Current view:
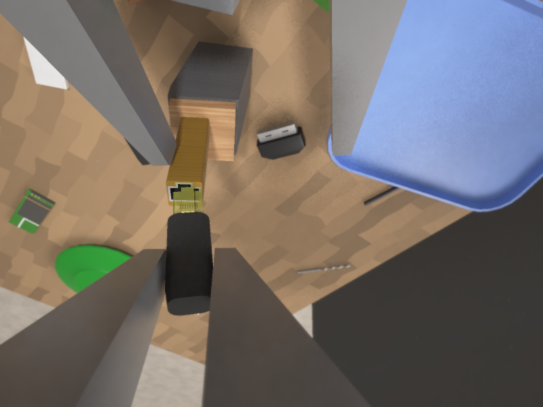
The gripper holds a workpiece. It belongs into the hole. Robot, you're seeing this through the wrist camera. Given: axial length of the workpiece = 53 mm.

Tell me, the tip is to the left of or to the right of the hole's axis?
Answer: Right
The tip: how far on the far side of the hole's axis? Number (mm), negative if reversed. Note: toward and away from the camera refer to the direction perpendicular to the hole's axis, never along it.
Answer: +0.4
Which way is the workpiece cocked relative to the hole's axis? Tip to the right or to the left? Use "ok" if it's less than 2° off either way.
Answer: Left
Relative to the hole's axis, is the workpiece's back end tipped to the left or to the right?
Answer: Right
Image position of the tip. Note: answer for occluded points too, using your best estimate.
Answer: [188, 196]
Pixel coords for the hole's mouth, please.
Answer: [184, 194]
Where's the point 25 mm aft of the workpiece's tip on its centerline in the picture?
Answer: [189, 241]
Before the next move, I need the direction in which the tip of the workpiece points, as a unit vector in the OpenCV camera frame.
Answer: [-0.18, -0.68, 0.71]
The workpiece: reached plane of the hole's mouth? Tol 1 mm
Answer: Yes
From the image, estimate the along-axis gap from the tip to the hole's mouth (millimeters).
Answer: 0.8 mm
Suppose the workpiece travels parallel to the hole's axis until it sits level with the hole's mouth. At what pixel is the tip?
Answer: [188, 195]
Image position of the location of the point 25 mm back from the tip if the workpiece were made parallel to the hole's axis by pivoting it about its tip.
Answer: [181, 241]
